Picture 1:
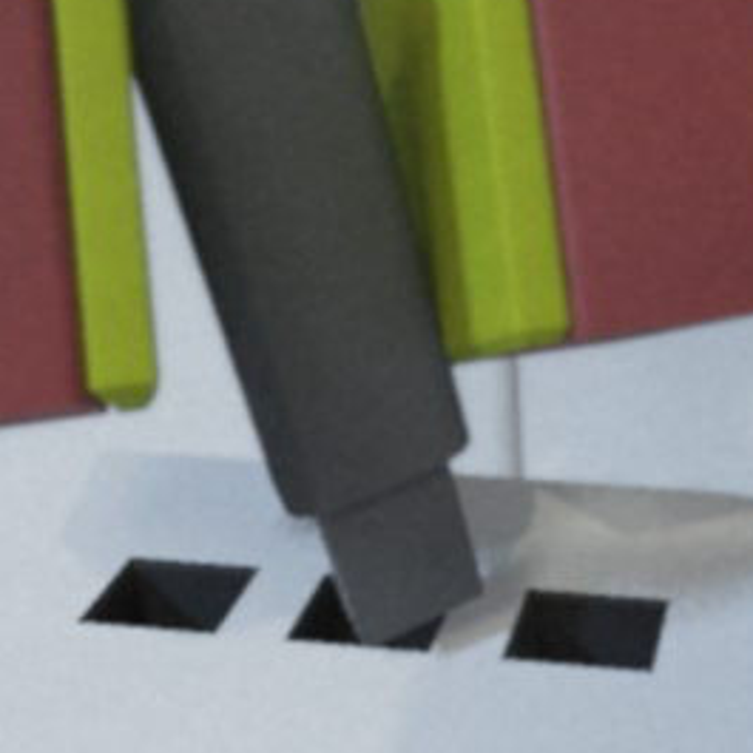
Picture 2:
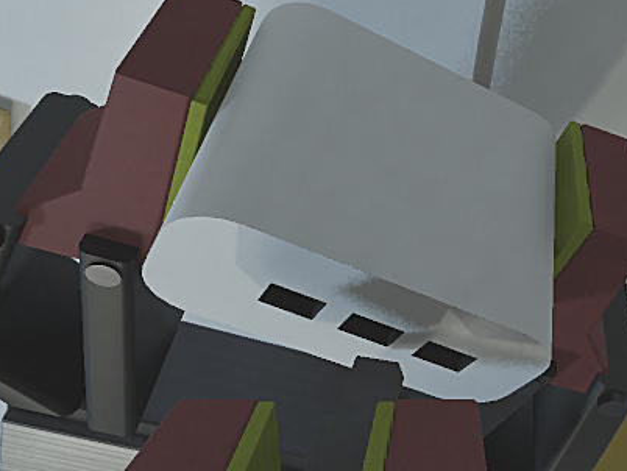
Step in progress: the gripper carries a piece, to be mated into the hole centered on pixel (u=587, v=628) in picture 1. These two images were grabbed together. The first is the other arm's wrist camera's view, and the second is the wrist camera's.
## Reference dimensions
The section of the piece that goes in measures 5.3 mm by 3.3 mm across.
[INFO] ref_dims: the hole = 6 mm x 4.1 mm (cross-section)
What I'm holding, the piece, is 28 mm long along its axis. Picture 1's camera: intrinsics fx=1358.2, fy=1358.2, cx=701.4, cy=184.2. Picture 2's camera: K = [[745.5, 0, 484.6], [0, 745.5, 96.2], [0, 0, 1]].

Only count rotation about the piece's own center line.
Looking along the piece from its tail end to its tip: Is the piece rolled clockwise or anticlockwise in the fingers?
anticlockwise
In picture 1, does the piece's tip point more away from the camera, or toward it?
away
